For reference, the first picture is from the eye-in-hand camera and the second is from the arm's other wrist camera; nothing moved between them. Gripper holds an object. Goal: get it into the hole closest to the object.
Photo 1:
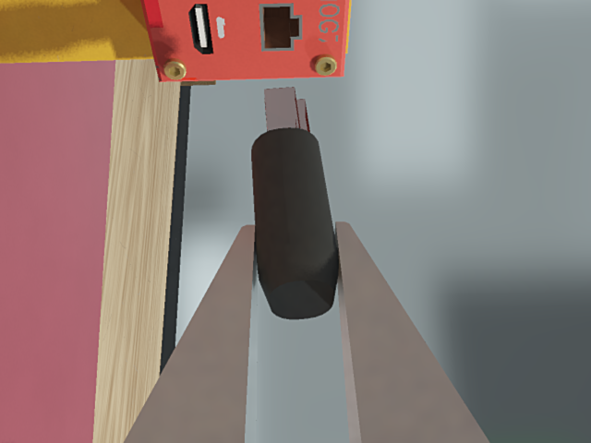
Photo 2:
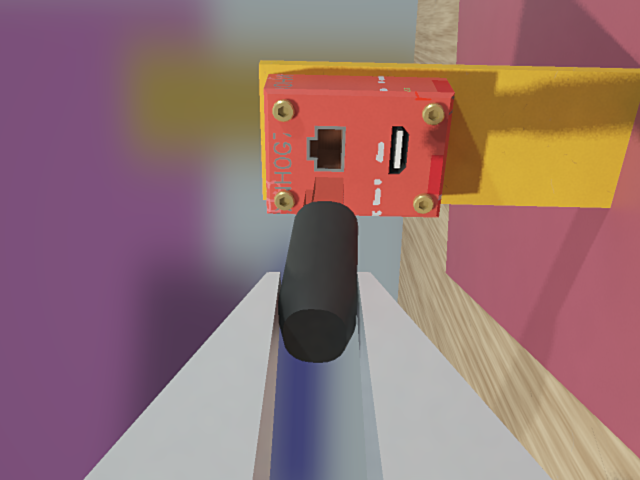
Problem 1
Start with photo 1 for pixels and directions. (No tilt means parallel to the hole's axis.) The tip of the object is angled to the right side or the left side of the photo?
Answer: It is angled to the left side.
